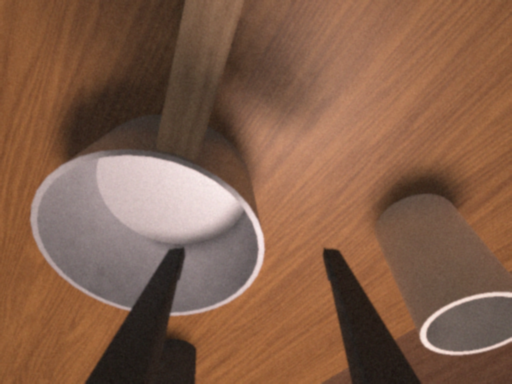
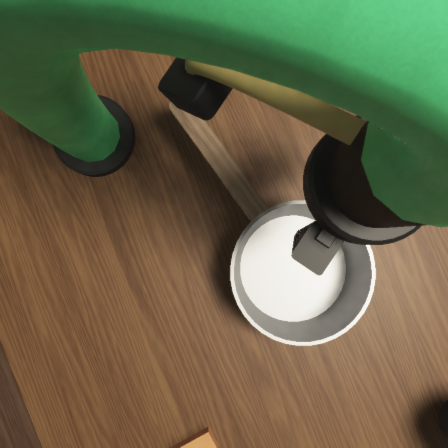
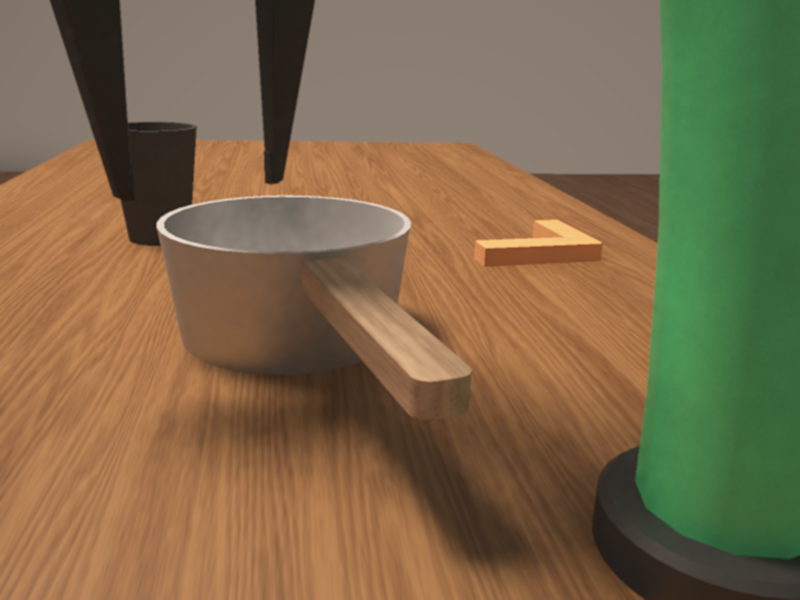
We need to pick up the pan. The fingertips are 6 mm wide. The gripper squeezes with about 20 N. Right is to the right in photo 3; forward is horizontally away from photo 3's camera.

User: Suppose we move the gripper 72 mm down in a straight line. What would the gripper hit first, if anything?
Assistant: Nothing
